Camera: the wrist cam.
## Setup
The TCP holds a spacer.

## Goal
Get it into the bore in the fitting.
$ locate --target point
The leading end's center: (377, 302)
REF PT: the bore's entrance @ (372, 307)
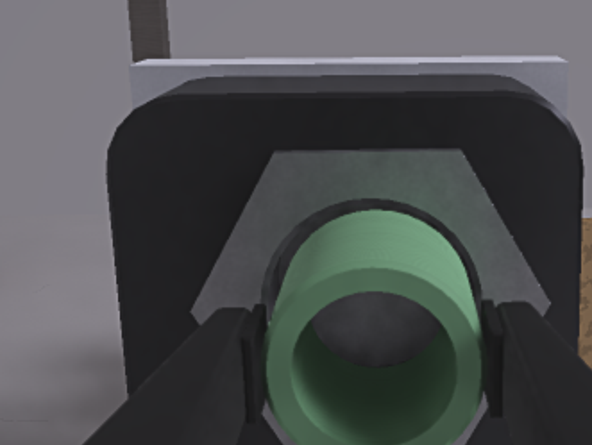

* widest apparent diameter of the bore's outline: 208 px
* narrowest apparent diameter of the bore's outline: 197 px
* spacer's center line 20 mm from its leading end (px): (375, 344)
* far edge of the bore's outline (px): (368, 404)
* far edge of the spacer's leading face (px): (373, 390)
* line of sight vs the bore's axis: 16 deg
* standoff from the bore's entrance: 2.6 mm
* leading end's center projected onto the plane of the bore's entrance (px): (377, 298)
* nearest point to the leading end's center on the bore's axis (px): (372, 312)
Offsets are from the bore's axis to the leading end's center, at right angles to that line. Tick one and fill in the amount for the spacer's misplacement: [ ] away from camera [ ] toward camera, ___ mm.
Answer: Toward camera, 1.6 mm
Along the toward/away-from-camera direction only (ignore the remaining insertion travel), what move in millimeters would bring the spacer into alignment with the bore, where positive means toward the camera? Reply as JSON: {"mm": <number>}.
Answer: {"mm": -1.6}
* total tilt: 0 deg
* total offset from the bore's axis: 1.7 mm
